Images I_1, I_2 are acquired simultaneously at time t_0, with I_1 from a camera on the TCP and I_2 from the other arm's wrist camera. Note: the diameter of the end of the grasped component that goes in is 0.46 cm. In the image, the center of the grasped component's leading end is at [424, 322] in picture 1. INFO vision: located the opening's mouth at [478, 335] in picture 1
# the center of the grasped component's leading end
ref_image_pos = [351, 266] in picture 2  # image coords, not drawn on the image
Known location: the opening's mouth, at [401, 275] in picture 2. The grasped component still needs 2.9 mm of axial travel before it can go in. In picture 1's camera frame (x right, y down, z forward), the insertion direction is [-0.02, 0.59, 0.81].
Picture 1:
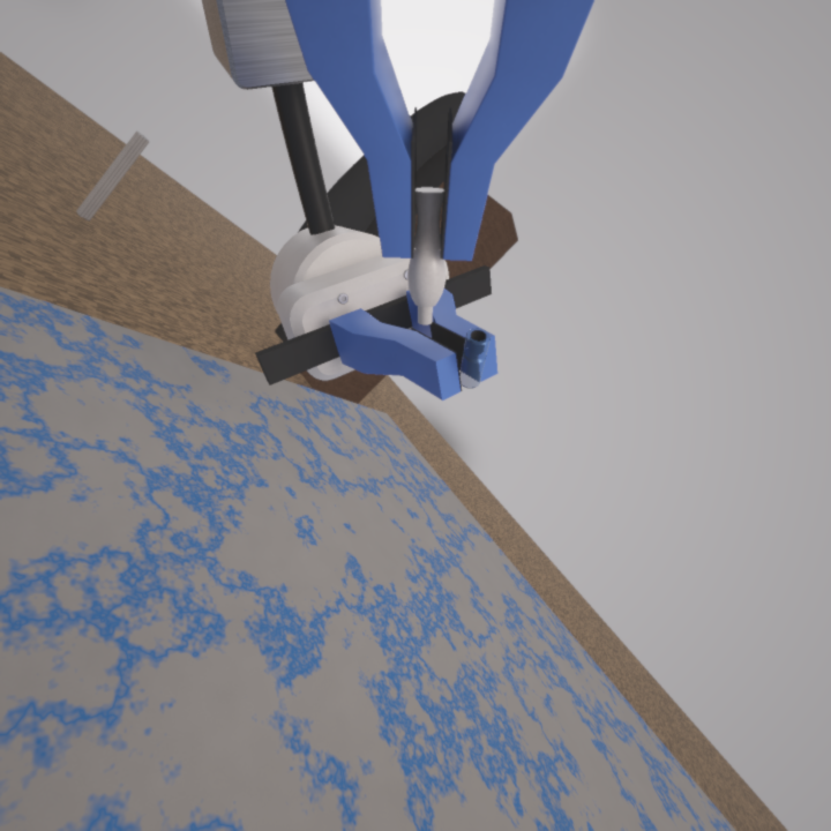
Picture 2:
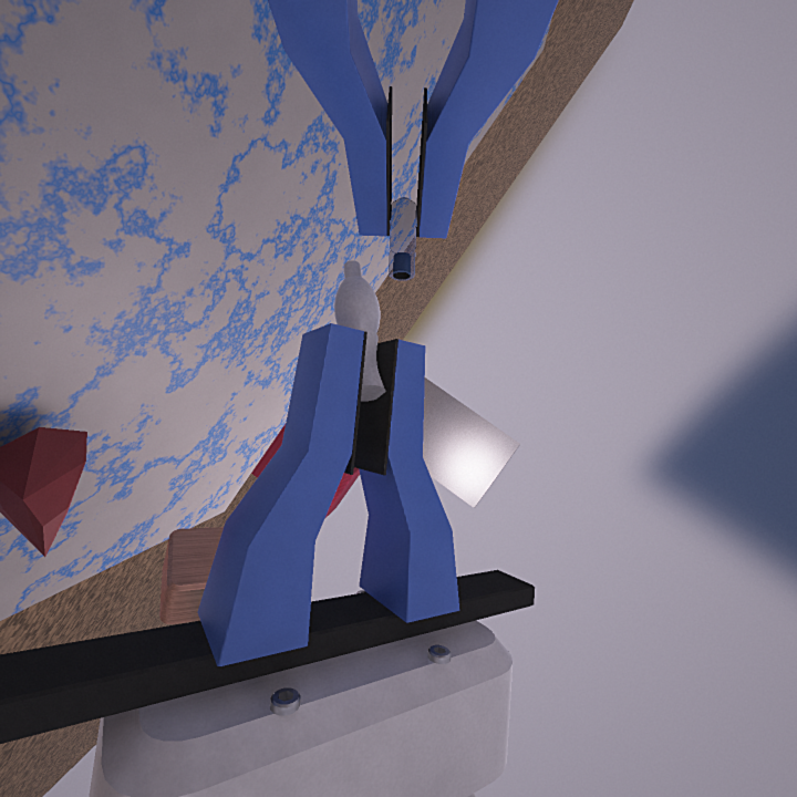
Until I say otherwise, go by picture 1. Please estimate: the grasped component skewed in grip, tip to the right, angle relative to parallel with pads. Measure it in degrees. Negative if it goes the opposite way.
0

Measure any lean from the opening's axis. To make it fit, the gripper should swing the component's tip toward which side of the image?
Left

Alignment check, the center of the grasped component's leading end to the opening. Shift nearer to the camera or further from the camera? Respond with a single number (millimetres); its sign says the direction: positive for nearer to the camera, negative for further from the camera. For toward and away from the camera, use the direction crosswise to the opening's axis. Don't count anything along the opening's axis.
0.1

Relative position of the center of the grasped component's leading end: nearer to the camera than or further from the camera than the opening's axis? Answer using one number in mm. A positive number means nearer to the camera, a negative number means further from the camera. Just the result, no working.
-0.1

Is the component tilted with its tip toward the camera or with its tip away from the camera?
It's tilted 19° with its tip toward the camera.
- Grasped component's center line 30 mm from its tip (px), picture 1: [428, 221]
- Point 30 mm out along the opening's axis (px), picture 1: [495, 253]
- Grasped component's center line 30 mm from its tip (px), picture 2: [363, 363]
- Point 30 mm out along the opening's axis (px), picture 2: [398, 375]
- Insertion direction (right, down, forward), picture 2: [0.04, -0.99, 0.15]
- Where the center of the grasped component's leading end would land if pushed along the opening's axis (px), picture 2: [352, 256]
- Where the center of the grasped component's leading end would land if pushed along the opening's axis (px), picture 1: [424, 328]
